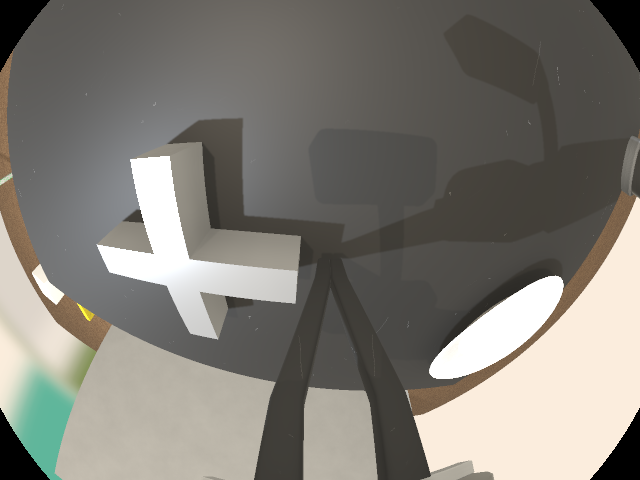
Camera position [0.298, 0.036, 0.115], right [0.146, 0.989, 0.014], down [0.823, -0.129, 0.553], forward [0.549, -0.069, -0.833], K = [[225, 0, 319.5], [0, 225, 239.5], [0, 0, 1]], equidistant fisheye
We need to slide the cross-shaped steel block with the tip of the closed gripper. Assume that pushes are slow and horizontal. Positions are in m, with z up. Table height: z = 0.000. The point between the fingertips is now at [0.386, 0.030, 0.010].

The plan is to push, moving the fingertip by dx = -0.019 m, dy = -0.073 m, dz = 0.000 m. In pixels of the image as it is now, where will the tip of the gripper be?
[211, 254]

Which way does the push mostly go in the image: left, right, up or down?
left

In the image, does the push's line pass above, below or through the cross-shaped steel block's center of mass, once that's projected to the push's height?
Through it

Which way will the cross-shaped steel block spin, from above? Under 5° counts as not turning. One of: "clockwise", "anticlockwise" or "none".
none
